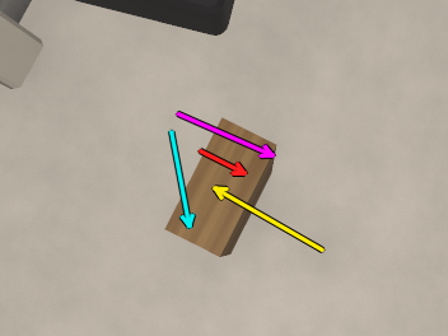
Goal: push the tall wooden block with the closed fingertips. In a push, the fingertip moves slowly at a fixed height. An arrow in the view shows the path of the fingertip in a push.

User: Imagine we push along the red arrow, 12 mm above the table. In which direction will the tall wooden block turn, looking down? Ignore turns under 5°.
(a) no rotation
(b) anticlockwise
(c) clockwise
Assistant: c
